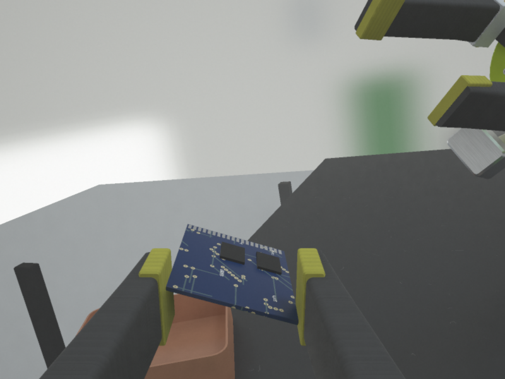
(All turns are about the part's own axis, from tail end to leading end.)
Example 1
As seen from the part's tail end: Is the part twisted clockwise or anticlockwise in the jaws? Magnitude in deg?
clockwise, 17.6 degrees

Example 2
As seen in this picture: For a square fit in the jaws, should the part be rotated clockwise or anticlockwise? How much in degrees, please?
anticlockwise, 17.6 degrees

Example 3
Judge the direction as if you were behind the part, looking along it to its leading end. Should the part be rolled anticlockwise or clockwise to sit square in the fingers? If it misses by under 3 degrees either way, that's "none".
anticlockwise
